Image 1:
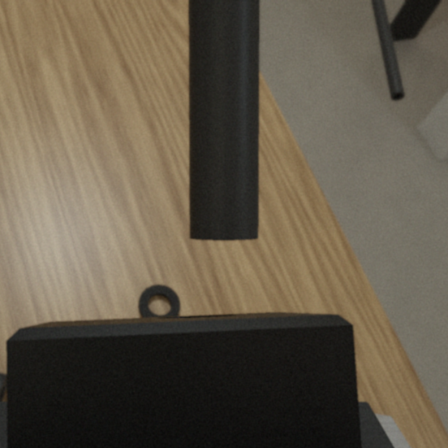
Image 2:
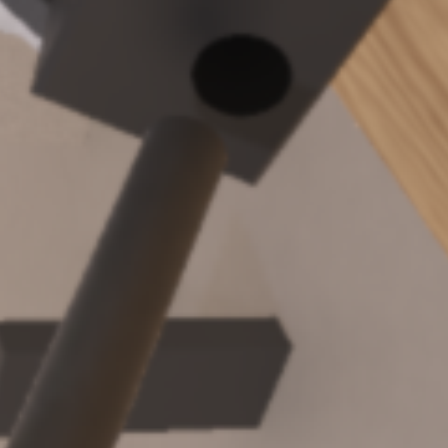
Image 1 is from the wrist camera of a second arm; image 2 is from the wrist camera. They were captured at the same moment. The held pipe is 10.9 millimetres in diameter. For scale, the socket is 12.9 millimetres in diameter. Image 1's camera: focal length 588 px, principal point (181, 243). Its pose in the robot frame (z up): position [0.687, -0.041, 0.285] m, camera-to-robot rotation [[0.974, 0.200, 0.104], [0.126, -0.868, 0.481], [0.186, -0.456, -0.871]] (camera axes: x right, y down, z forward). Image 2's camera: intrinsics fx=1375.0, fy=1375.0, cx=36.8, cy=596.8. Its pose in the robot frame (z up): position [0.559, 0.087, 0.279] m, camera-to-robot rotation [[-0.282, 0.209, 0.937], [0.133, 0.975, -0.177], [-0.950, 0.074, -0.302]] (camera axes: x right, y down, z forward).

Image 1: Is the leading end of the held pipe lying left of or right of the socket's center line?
right
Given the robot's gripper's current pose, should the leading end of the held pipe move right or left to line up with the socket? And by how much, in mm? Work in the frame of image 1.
left, 4.8 mm
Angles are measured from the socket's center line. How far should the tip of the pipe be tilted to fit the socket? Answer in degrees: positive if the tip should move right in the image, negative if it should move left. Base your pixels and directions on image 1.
+2°
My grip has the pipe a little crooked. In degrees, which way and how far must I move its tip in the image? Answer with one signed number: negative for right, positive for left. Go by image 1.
-2°
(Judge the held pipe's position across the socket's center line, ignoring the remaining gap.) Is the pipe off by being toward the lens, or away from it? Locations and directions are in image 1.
Toward the lens, 4.0 mm.
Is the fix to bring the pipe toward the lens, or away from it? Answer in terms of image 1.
Away from the lens, 4.0 mm.
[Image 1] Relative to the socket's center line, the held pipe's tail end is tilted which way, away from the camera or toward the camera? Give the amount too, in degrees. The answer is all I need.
toward, 10°
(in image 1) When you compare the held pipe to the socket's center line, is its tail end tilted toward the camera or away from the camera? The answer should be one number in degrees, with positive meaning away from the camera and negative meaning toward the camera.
-10
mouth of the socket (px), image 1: (197, 316)
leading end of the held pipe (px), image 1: (223, 238)
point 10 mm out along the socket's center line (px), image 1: (194, 255)
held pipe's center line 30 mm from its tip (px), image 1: (223, 43)
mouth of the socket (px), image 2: (241, 76)
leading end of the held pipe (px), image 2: (184, 152)
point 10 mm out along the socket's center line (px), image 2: (234, 131)
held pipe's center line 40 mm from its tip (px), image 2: (87, 384)
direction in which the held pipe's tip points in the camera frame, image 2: [0.32, -0.80, 0.50]
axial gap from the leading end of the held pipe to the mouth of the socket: 12.1 mm
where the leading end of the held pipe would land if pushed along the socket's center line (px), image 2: (194, 86)
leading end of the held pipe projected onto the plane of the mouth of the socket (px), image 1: (227, 315)
